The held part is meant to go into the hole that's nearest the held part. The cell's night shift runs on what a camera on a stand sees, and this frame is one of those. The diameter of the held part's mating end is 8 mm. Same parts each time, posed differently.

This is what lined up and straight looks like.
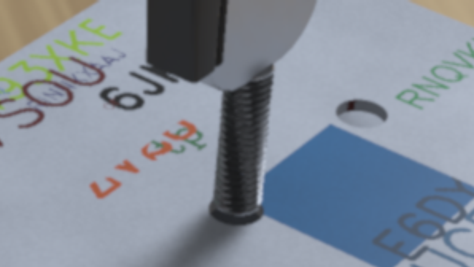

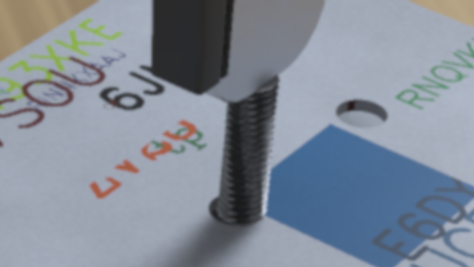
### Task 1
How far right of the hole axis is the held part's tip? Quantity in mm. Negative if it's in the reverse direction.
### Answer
0.9

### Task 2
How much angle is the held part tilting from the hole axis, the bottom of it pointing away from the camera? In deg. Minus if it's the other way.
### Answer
0.0
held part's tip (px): [241, 213]
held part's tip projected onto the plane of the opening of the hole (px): [241, 213]
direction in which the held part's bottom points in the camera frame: [-0.06, 0.75, 0.66]
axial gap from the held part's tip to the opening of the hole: 0.1 mm

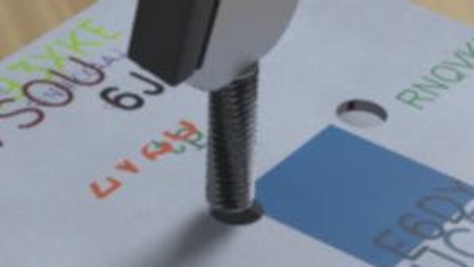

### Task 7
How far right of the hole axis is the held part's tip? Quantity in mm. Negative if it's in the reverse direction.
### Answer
-1.2

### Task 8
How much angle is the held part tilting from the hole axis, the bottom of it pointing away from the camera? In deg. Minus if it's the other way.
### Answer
1.7
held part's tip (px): [229, 198]
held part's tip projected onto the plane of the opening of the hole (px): [228, 210]
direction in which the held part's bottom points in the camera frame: [-0.01, 0.73, 0.68]
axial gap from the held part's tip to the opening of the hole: 2.3 mm
